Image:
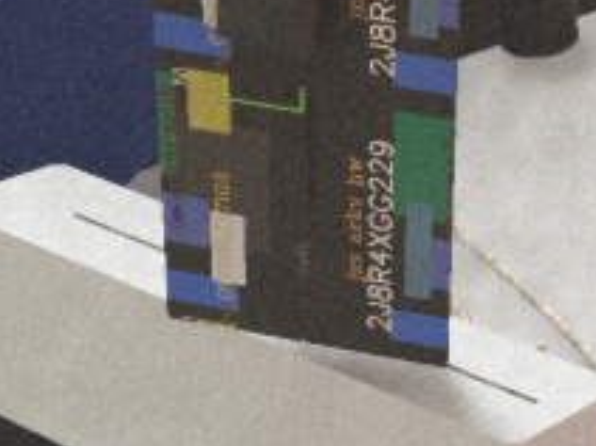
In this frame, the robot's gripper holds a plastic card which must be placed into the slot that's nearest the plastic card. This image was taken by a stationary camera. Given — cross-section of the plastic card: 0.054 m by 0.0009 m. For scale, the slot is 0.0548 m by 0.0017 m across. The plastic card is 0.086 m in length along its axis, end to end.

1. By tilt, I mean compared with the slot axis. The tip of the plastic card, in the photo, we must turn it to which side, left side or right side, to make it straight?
left
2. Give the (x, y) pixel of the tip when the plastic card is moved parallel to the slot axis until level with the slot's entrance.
(306, 347)
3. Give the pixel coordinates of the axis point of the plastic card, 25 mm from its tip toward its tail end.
(305, 226)
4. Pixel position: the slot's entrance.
(420, 355)
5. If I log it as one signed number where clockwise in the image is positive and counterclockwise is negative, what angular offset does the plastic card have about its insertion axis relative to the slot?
-23.3°
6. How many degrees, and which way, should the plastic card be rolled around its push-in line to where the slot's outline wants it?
23.3° clockwise.
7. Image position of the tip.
(306, 342)
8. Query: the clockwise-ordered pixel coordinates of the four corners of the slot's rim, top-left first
(310, 312), (316, 310), (538, 399), (532, 403)
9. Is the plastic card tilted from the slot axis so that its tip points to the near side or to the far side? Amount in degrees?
8.2° to the far side
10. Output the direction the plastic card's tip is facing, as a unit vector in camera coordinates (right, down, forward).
[-0.08, 0.85, 0.52]
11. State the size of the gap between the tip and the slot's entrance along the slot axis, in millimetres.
1
